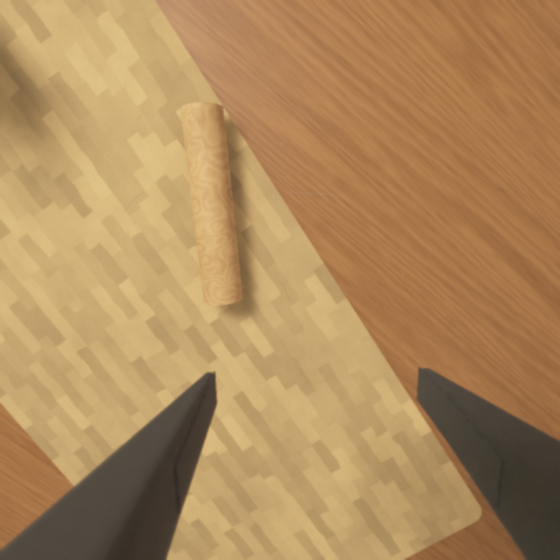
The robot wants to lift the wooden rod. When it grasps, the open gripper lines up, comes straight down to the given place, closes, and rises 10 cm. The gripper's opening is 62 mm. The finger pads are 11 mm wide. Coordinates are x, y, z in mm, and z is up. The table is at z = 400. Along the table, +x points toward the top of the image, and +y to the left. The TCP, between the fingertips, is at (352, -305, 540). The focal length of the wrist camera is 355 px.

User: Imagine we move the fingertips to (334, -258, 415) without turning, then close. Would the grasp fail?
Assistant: Yes.

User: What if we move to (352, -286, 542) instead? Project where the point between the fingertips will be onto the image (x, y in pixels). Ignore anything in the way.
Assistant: (256, 388)

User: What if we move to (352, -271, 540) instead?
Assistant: (208, 385)
